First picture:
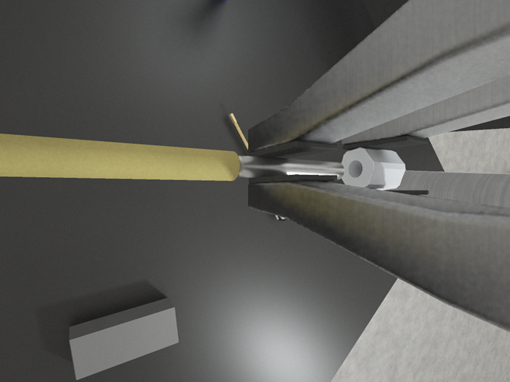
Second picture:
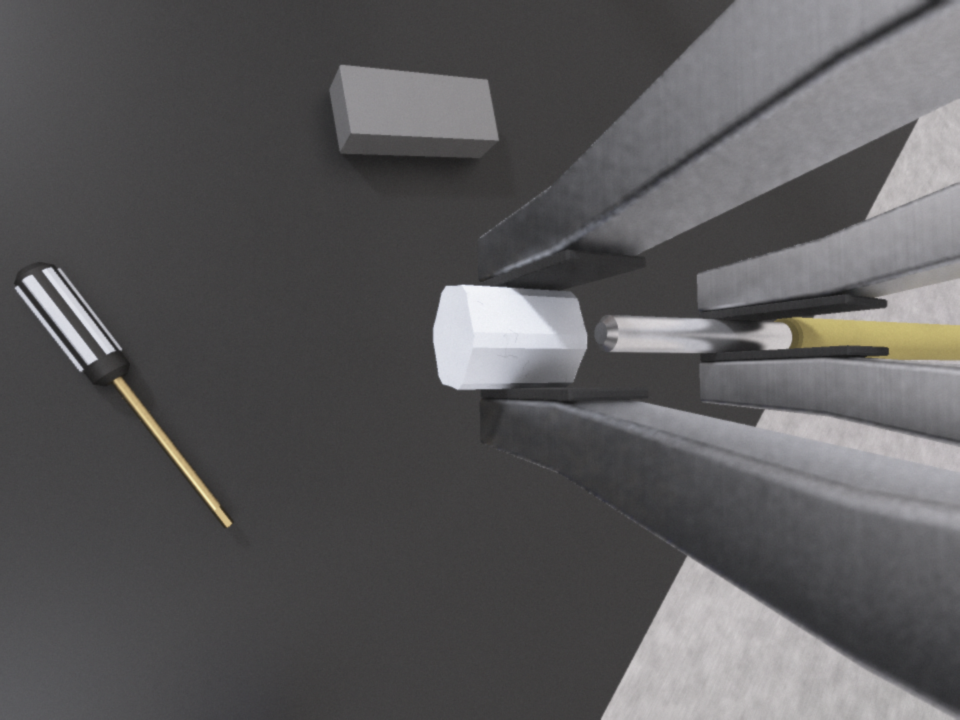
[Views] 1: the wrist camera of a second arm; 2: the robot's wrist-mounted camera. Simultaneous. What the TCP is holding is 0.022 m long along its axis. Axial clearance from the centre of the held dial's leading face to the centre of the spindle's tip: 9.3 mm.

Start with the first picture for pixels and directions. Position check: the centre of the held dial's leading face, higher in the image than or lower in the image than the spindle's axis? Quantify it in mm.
1 mm higher
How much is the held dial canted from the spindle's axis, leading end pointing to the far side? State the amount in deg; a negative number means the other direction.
0.0
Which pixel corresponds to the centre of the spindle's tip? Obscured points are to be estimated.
(339, 171)
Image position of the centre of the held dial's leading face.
(355, 169)
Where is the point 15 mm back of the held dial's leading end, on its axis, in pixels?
(377, 170)
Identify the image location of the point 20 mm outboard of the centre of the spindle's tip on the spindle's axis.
(371, 172)
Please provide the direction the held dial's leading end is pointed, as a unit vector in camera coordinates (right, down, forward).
[-0.84, 0.00, -0.55]
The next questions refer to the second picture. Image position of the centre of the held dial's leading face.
(559, 338)
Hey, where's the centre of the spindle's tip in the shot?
(600, 333)
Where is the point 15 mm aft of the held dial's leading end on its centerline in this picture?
(486, 337)
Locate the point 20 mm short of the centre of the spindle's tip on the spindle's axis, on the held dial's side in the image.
(508, 330)
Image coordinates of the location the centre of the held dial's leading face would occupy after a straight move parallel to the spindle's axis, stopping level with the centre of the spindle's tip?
(601, 339)
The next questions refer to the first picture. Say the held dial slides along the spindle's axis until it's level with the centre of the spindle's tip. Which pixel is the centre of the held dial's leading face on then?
(340, 168)
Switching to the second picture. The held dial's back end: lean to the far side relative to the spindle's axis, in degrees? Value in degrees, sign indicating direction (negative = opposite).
0.0
